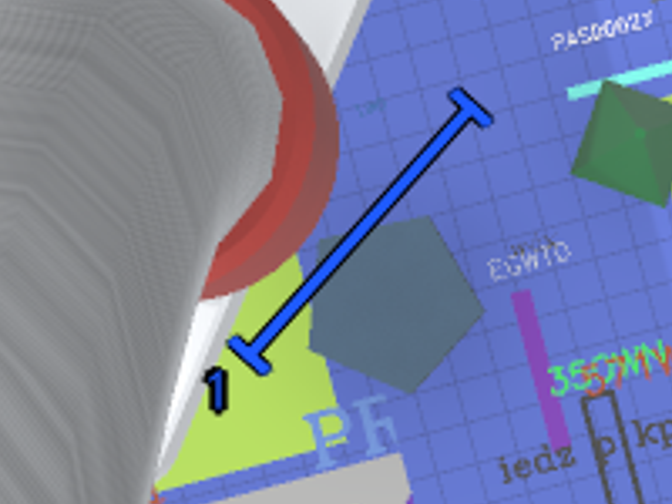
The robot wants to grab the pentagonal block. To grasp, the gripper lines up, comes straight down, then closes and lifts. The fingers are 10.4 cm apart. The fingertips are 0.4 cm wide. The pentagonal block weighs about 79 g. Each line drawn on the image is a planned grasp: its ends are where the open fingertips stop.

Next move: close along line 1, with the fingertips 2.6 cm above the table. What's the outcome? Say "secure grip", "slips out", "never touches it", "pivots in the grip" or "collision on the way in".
slips out
